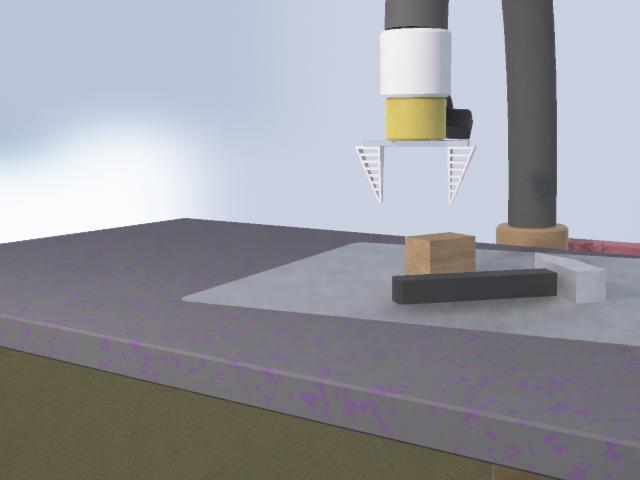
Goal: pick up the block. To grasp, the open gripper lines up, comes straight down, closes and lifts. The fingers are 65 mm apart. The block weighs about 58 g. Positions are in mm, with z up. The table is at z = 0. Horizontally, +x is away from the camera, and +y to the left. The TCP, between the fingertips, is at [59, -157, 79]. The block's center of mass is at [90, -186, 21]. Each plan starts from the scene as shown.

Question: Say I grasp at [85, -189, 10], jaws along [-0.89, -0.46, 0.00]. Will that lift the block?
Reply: Yes

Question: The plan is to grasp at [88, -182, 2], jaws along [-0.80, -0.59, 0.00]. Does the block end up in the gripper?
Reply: Yes.

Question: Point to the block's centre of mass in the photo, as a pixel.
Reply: [440, 257]

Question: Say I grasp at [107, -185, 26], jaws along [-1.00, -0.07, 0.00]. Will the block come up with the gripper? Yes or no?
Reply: No

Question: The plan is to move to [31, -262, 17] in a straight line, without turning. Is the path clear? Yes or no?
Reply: No

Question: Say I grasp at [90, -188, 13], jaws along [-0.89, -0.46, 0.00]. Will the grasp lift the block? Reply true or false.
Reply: true

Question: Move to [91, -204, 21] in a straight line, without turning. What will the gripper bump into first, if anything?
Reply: The block

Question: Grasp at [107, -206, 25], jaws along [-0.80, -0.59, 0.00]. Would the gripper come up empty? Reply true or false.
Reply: false

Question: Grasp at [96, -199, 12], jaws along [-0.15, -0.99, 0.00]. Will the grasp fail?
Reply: Yes.

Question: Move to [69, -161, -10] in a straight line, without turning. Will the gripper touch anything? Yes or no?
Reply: Yes
